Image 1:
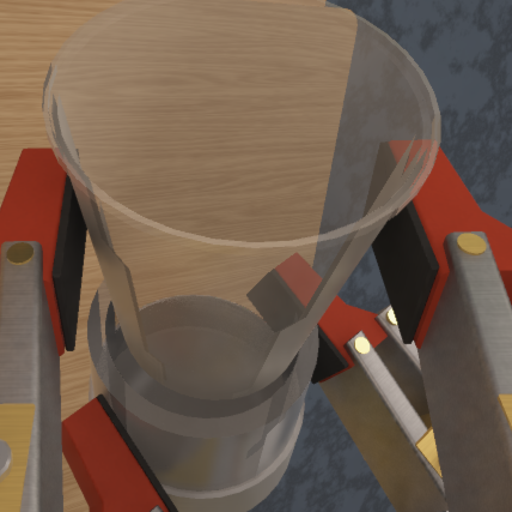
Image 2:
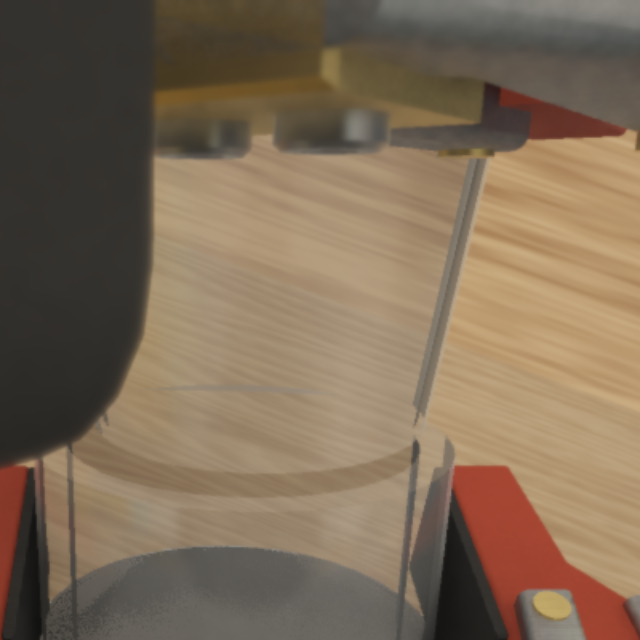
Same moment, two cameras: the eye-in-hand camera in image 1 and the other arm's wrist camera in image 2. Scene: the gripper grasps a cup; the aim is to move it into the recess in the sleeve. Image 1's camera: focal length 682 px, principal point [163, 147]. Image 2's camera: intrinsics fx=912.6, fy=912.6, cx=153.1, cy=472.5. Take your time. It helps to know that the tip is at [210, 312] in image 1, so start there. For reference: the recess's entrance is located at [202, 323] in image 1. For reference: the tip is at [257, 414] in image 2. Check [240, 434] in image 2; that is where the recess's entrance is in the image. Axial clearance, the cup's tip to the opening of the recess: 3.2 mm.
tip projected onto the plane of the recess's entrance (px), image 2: [256, 435]
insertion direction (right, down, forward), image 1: [-0.02, 0.73, 0.68]
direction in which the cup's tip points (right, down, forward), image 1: [-0.02, 0.70, 0.71]
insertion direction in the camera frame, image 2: [0.00, 0.94, 0.34]
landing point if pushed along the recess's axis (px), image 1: [210, 319]
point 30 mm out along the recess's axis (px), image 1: [209, 251]
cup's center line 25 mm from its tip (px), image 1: [218, 256]

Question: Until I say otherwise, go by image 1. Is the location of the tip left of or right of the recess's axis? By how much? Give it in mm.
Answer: 2 mm right

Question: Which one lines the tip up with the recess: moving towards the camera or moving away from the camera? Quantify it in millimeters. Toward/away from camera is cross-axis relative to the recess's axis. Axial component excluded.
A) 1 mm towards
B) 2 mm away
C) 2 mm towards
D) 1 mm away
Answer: C

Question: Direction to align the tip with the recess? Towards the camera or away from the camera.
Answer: towards
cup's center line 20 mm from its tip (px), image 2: [259, 275]

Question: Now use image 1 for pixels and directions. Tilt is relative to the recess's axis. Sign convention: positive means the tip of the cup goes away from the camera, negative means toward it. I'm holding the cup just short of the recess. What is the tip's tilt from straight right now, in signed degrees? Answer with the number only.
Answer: 2

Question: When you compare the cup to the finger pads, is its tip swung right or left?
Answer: left
